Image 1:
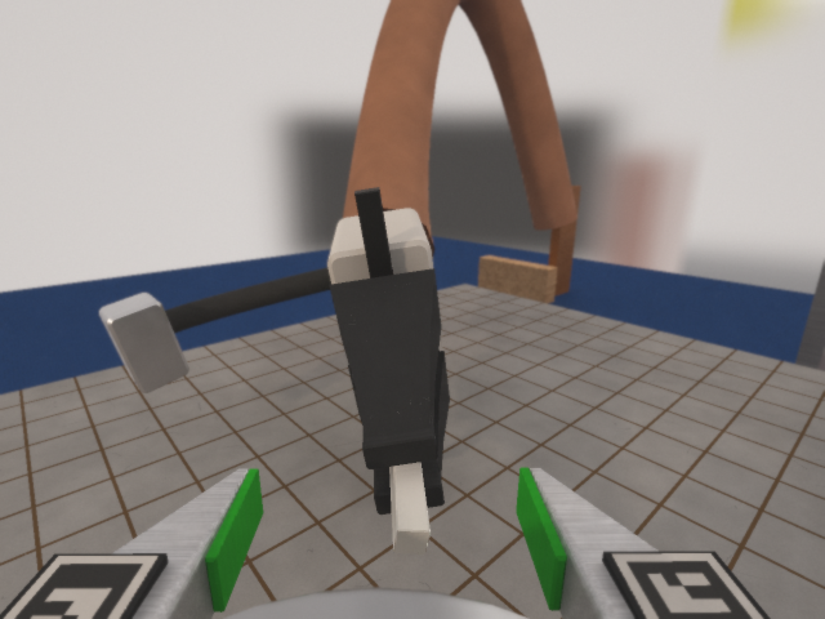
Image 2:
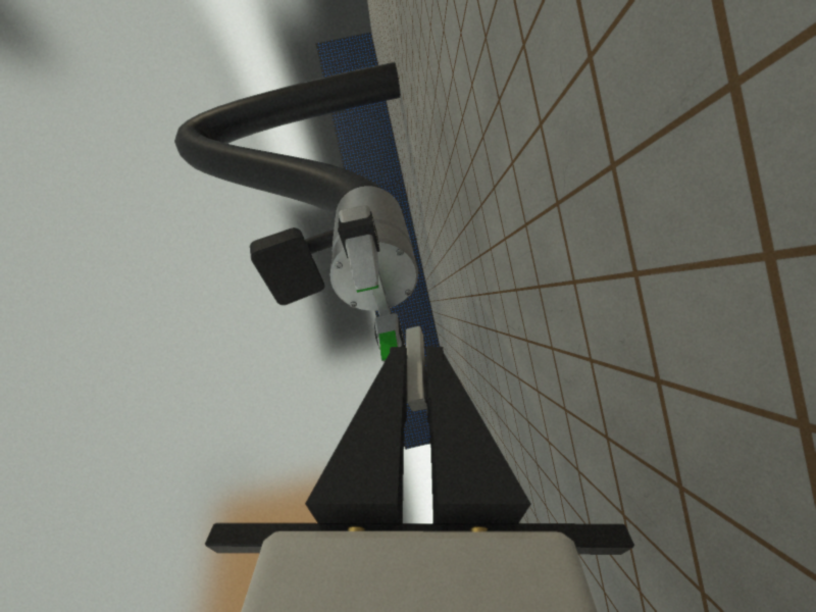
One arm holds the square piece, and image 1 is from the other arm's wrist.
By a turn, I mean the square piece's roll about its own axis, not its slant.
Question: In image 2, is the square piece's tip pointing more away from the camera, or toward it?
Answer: away

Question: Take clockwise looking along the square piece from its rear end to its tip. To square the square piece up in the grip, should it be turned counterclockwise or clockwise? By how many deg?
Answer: clockwise, 16 degrees
